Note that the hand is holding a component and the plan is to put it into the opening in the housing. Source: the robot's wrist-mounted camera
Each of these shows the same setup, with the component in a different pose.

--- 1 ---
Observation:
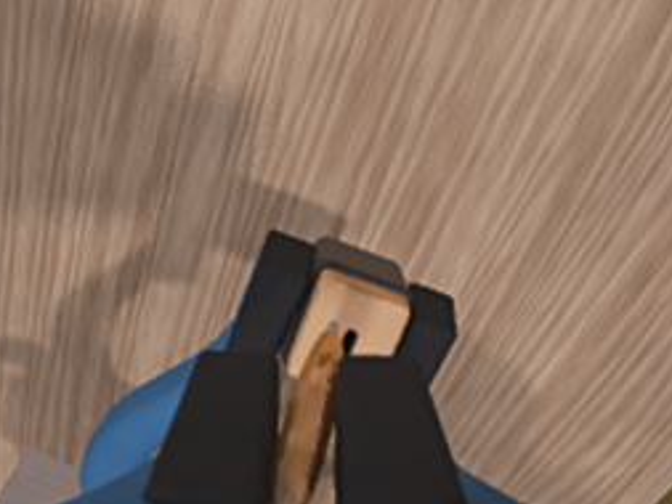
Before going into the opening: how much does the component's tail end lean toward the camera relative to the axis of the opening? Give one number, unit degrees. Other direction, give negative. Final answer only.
2
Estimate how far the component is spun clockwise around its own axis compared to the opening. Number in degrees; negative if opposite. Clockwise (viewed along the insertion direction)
3
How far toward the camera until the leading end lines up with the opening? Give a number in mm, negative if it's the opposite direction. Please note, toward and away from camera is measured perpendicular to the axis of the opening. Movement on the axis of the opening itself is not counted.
-7.4
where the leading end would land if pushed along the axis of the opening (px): [328, 301]
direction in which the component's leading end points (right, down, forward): [0.09, -0.18, 0.98]
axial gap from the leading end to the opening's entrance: 17.5 mm

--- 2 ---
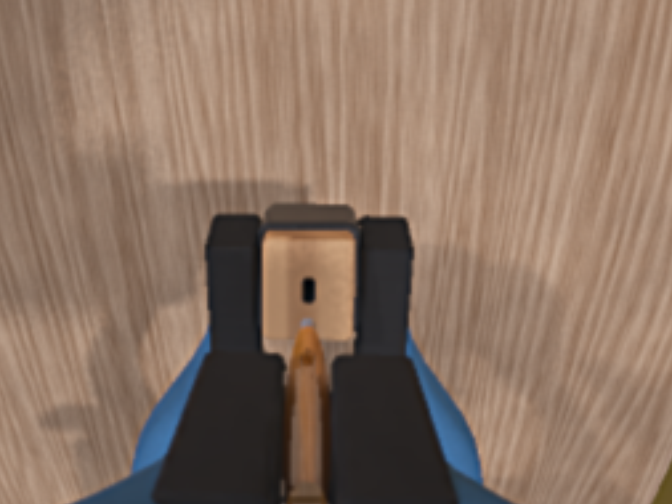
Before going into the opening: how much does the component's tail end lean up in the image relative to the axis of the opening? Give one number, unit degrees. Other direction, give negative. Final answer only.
1
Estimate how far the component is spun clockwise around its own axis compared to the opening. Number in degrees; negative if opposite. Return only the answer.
1
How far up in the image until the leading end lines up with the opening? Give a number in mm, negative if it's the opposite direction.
0.0
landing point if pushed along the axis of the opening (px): [309, 290]
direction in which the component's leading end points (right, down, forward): [0.00, -0.19, 0.98]
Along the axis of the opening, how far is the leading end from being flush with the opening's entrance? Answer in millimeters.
Can't tell exactly when looking along the axis: probably 12 to 28 mm. A side view would help.

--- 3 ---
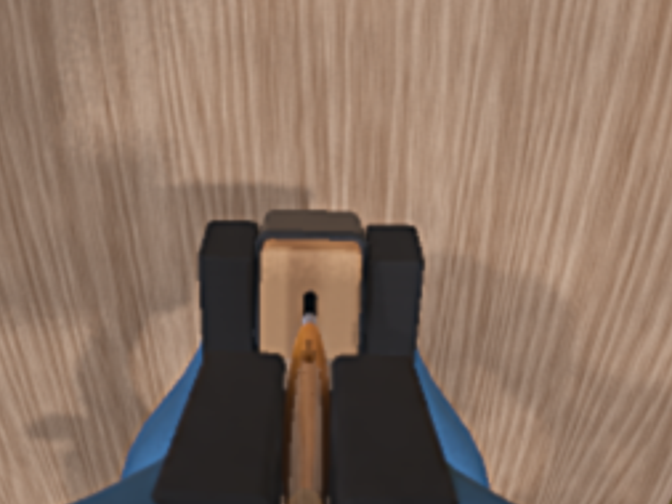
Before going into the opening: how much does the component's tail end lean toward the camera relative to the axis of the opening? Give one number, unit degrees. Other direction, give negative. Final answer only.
0
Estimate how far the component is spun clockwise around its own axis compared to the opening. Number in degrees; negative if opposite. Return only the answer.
0
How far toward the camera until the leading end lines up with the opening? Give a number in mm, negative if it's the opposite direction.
0.0
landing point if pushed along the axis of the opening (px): [310, 305]
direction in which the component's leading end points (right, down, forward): [0.01, -0.21, 0.98]
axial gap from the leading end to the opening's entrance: 11.5 mm

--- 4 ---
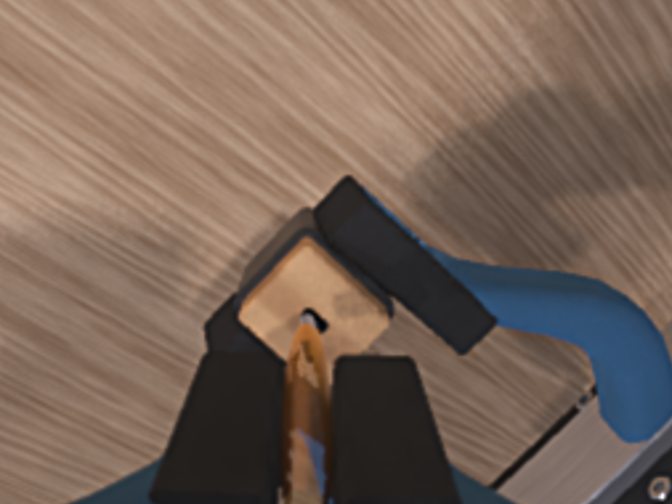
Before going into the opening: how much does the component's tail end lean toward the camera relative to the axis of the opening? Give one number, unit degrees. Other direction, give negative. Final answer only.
0
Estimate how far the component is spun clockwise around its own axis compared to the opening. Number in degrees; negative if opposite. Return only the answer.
29
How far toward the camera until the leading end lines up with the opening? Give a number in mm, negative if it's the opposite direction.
-0.7
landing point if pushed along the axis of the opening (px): [309, 316]
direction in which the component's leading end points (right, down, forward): [0.01, -0.21, 0.98]
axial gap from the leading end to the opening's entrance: 6.1 mm
